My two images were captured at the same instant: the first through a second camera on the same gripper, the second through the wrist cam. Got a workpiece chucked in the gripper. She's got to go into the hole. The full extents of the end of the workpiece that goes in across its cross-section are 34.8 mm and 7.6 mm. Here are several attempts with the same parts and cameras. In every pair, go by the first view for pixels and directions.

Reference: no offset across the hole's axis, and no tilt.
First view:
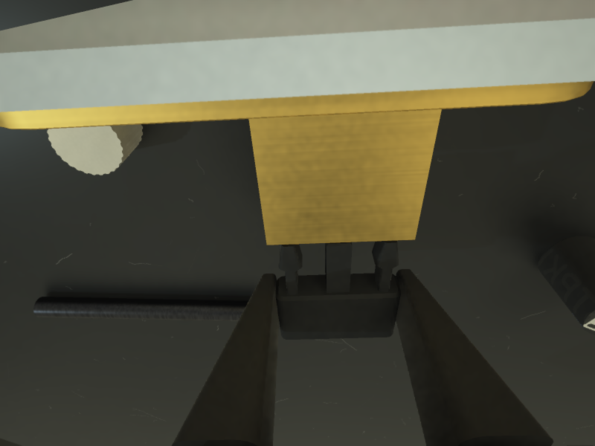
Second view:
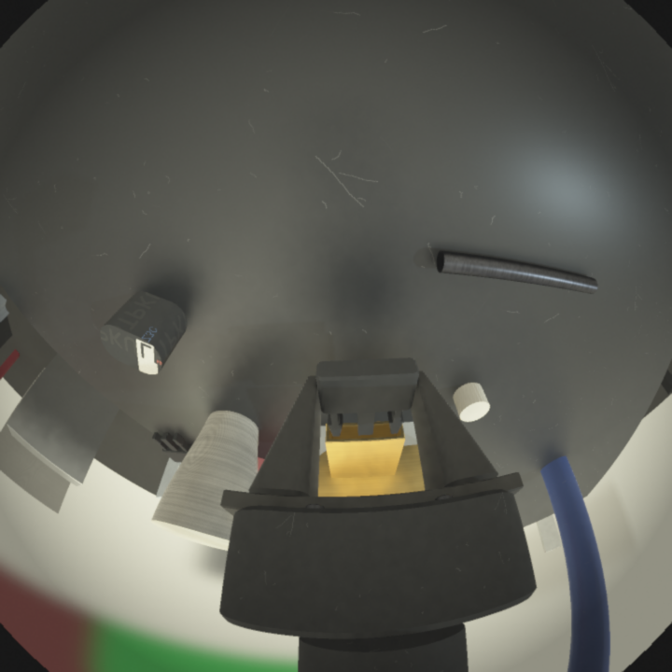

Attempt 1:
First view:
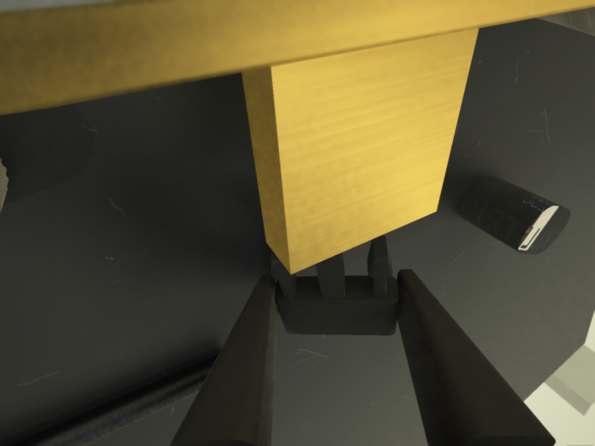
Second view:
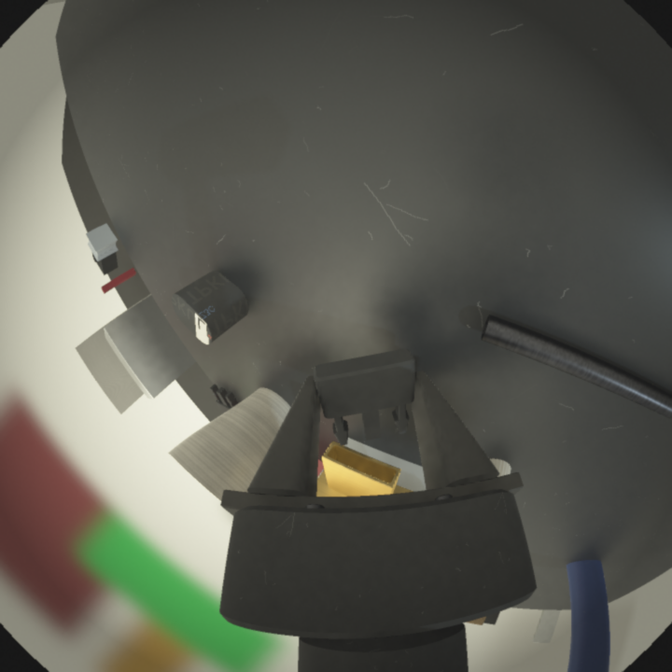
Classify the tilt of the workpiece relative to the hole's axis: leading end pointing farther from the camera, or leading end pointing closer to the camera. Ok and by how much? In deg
9° closer

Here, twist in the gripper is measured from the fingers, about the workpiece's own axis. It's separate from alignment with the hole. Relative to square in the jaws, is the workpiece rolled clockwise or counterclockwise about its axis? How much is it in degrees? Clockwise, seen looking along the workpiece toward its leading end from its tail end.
6° counterclockwise

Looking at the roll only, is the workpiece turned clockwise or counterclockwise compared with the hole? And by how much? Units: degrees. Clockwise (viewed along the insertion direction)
35° counterclockwise

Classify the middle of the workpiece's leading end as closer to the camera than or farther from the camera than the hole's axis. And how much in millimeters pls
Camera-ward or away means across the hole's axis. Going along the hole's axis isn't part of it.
8.4 mm farther

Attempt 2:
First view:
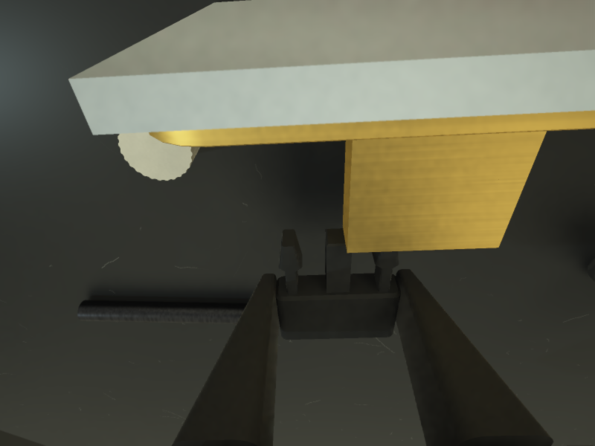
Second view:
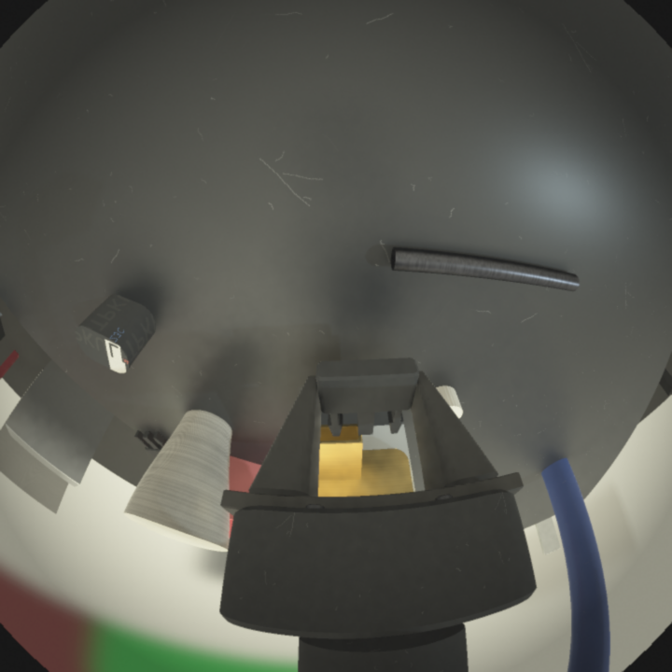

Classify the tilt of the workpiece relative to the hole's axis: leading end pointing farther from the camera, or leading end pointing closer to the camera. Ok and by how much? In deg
0°

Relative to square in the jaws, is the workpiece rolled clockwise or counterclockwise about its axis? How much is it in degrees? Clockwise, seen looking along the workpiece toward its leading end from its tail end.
0°

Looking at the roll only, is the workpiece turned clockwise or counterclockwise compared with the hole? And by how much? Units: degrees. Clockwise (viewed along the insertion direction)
0°

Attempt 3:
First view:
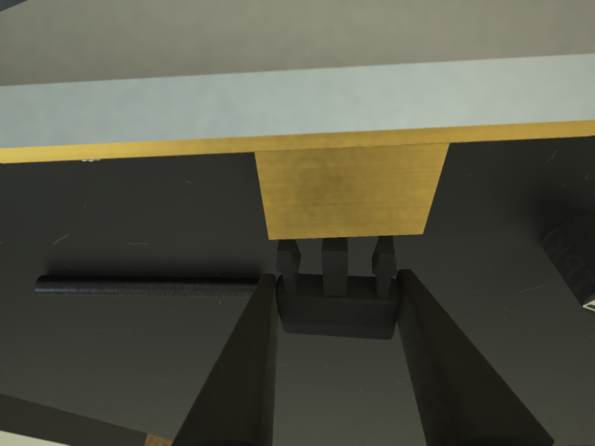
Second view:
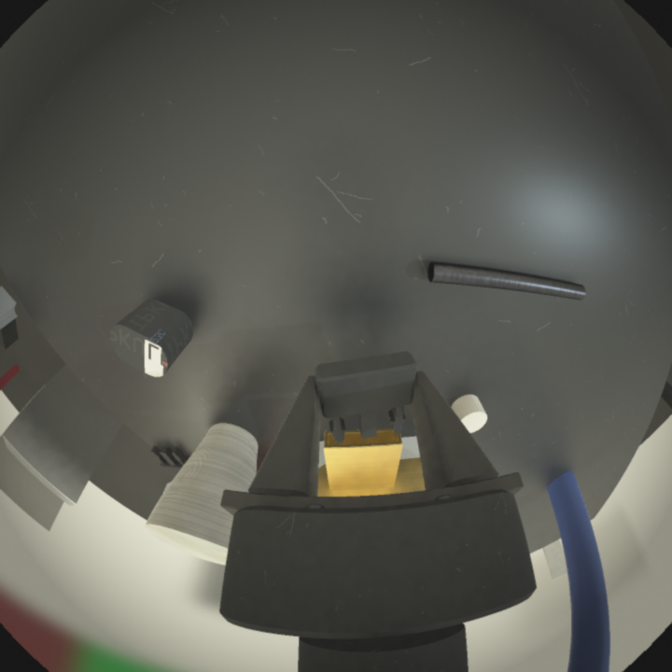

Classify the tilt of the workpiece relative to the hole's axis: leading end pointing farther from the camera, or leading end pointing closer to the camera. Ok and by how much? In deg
2° farther

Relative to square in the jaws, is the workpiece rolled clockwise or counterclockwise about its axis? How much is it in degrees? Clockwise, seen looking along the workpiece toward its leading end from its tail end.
7° counterclockwise

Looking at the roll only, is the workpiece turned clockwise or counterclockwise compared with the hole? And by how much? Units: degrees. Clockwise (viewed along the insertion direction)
7° counterclockwise

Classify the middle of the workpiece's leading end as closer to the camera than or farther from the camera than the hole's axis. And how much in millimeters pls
1.7 mm closer

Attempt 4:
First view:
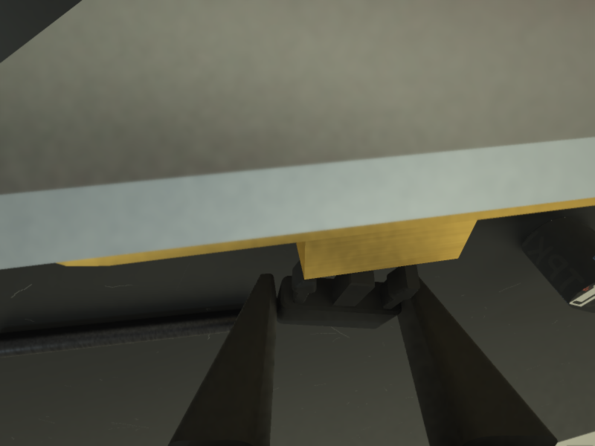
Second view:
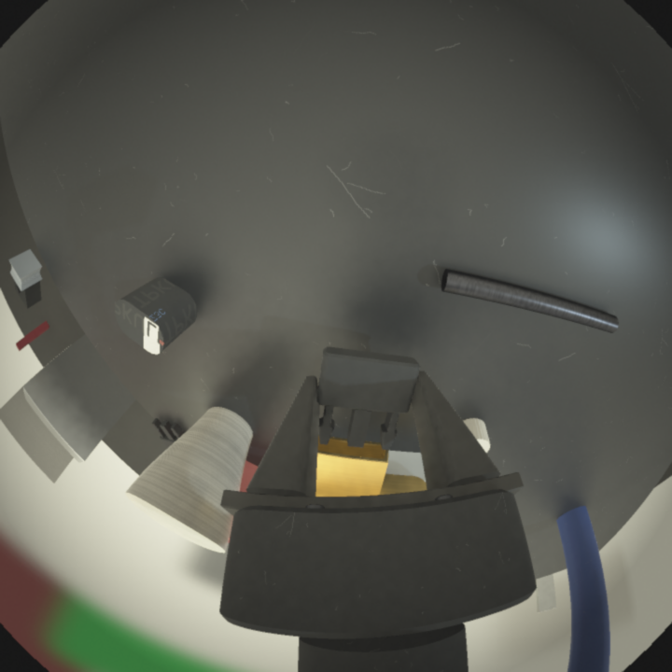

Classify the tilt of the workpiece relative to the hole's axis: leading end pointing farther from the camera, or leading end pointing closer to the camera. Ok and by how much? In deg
14° closer

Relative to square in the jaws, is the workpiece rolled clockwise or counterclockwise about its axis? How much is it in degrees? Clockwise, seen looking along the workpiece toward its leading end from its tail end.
2° counterclockwise

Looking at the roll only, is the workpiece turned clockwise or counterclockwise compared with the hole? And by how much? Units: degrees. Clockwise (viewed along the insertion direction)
10° counterclockwise

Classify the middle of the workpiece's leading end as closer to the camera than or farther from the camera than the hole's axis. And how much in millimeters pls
2.2 mm closer

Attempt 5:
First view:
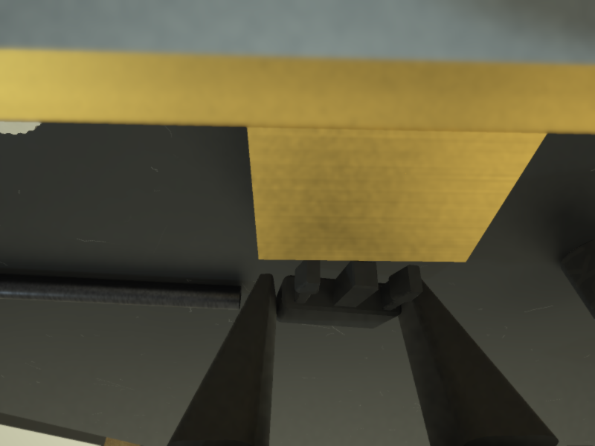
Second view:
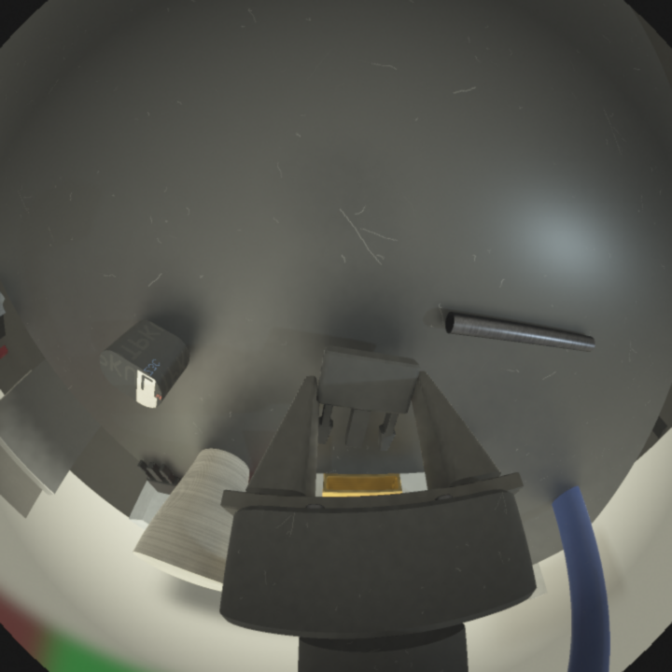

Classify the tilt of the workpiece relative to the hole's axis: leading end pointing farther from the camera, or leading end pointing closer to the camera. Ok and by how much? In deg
12° closer

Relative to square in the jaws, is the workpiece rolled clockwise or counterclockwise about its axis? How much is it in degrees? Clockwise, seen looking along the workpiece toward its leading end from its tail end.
3° counterclockwise

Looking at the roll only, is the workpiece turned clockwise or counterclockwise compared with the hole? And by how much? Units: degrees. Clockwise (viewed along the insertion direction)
1° counterclockwise

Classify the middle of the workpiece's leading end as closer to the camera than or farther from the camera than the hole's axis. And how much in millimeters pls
9.5 mm farther
